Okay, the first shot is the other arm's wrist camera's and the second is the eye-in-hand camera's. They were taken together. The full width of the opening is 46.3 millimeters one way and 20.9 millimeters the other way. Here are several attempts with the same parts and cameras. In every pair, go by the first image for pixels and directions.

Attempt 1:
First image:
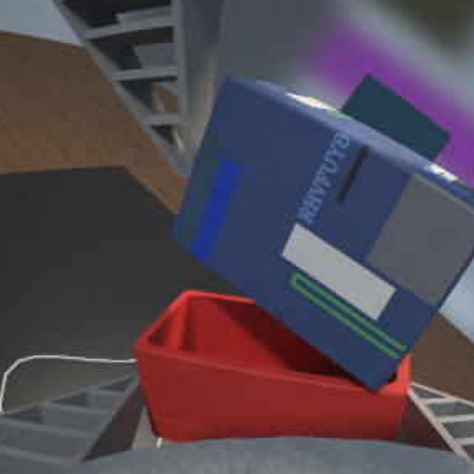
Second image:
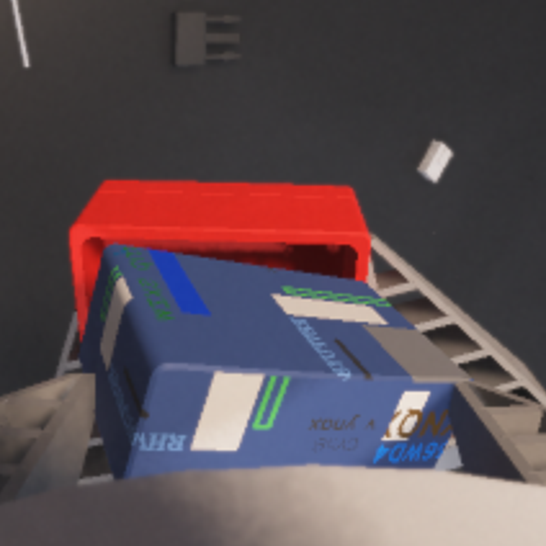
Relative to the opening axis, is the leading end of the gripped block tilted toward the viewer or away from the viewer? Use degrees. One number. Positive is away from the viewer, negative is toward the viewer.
+6

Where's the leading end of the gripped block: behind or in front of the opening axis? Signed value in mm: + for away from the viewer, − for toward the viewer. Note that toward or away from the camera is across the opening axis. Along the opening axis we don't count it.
0

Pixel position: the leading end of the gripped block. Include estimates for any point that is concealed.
(292, 291)

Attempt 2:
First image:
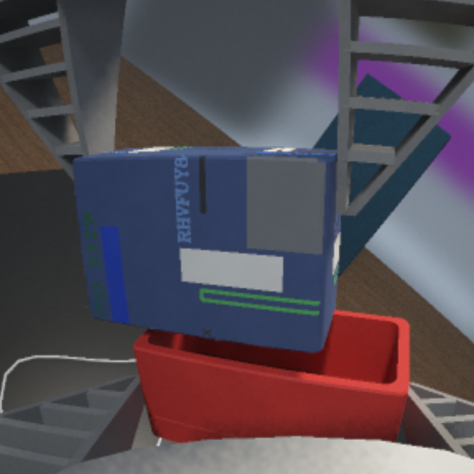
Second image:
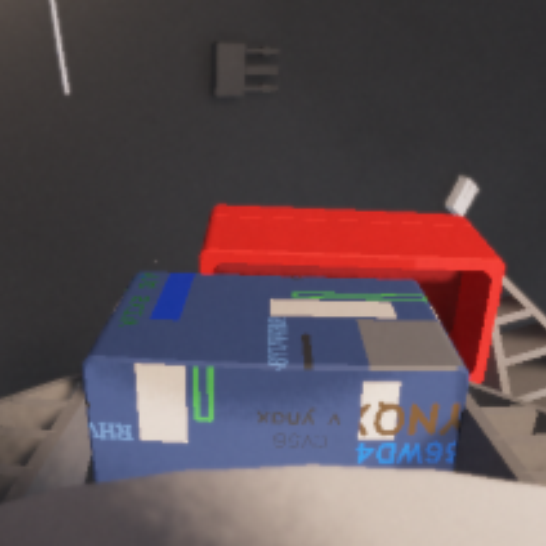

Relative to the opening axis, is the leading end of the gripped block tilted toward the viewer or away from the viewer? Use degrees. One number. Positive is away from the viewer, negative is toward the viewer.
-4

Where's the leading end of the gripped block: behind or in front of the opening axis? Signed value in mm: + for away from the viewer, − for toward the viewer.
+4

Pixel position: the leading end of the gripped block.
(212, 312)

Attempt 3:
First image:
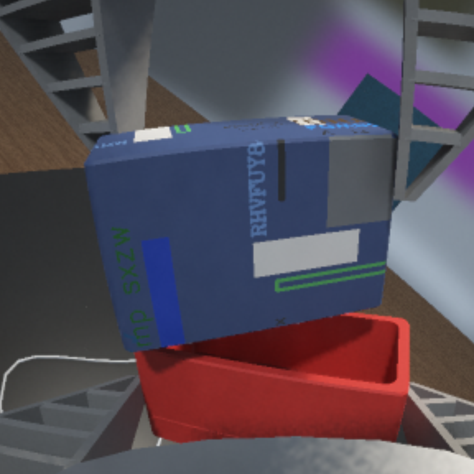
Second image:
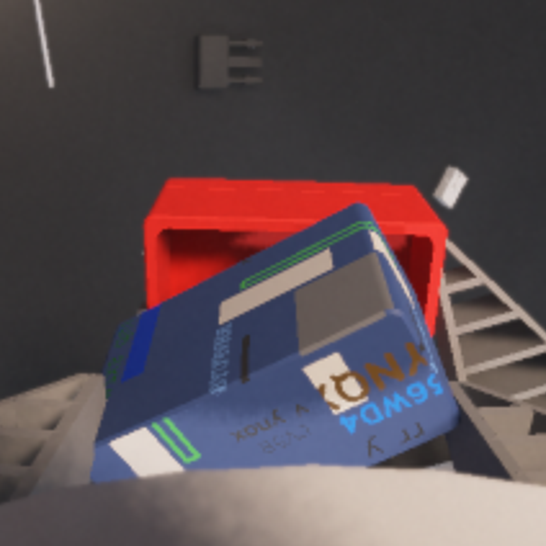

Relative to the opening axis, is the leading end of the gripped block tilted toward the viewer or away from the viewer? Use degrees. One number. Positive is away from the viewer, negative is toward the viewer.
+5

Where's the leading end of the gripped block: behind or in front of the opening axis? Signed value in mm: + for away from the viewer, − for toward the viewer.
0

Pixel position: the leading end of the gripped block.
(248, 299)

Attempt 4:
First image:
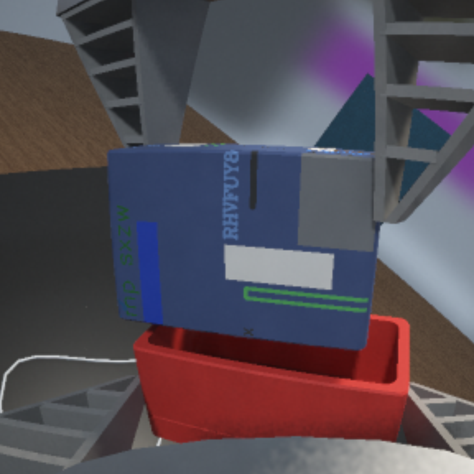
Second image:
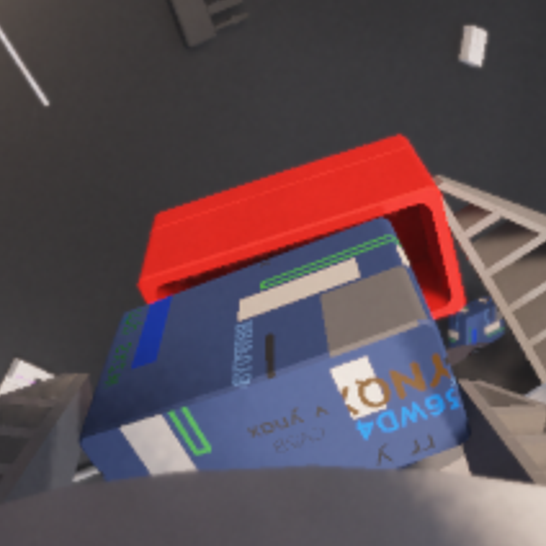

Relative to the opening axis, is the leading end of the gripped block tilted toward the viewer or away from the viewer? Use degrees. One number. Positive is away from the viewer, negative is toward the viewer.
-5

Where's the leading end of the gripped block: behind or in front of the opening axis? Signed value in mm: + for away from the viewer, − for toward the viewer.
+2

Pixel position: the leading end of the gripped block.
(246, 312)

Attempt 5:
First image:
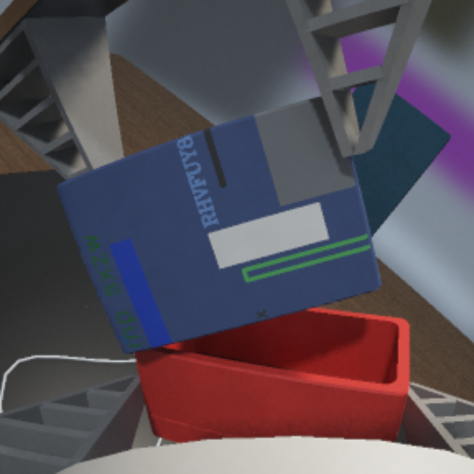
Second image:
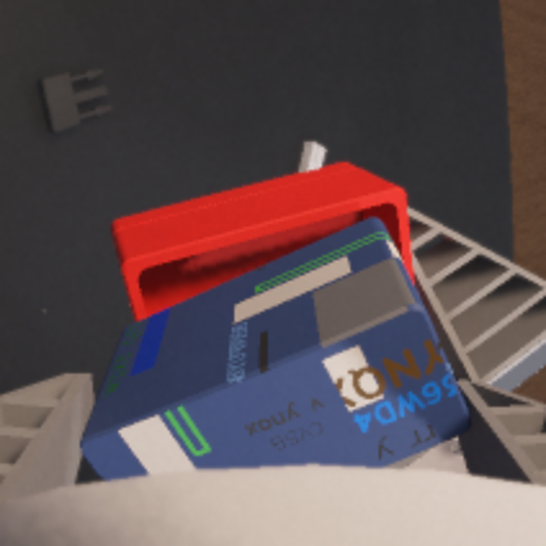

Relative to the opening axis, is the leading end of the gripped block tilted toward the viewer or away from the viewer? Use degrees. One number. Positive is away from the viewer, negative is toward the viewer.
-6

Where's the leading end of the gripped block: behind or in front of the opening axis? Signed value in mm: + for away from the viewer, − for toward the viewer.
-1

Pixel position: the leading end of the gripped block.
(249, 302)
